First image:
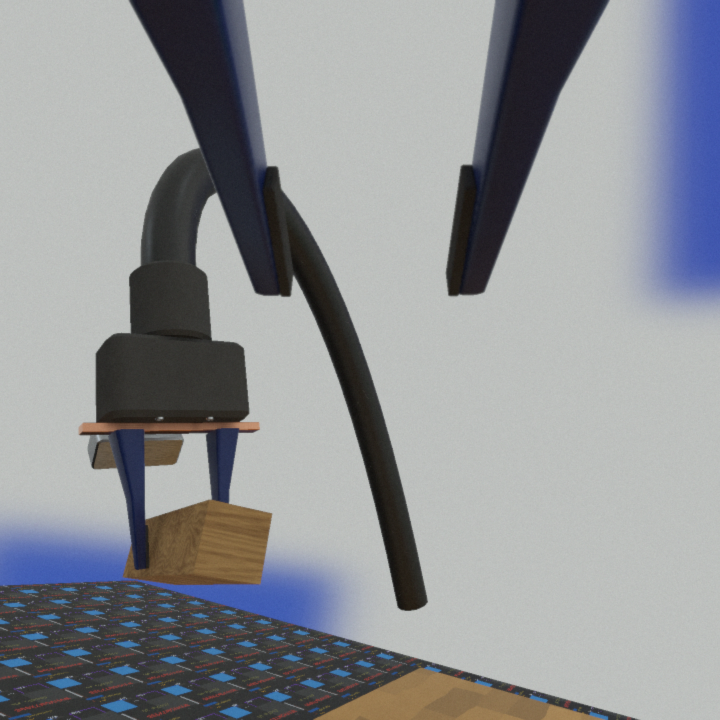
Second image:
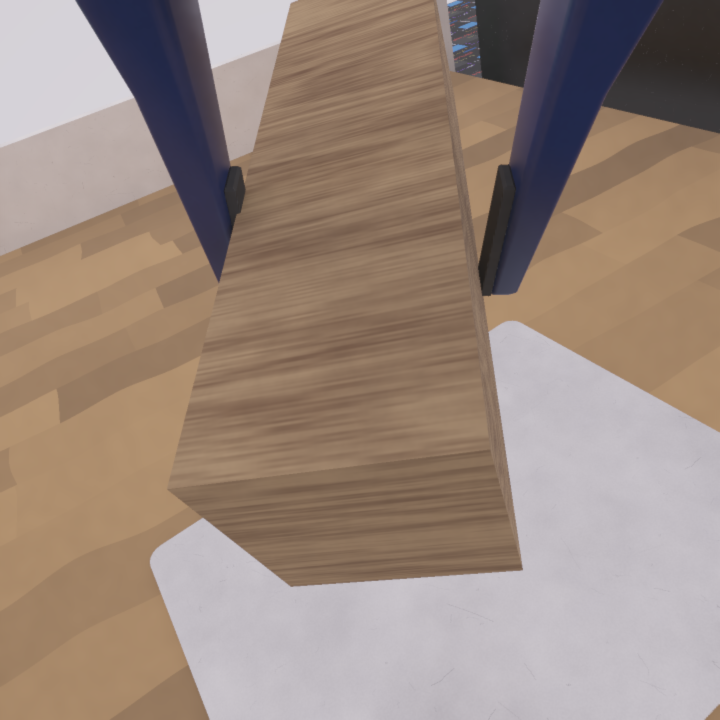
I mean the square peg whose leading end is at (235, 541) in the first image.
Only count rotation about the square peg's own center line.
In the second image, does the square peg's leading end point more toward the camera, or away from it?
away

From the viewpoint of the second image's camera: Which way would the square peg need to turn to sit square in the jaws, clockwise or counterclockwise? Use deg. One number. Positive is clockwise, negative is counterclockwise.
+17

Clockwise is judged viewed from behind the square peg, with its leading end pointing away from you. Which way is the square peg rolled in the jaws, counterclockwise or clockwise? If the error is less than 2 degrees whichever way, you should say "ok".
counterclockwise

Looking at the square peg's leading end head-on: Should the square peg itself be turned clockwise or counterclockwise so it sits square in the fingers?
counterclockwise
